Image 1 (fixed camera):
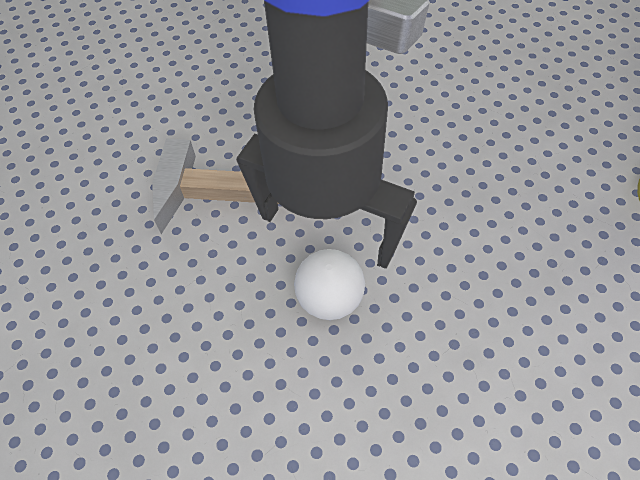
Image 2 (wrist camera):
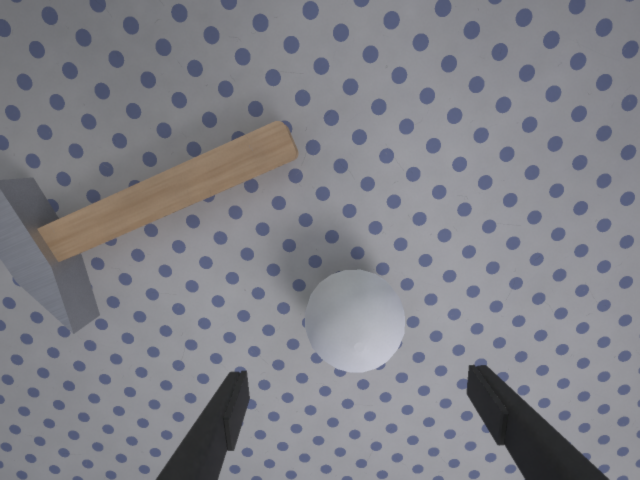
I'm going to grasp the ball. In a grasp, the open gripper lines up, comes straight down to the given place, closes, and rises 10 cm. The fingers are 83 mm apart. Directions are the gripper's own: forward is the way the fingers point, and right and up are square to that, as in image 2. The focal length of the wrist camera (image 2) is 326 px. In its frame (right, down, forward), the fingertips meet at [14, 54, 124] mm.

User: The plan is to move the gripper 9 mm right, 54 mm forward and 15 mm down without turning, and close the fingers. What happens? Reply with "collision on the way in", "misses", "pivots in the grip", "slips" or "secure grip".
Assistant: secure grip
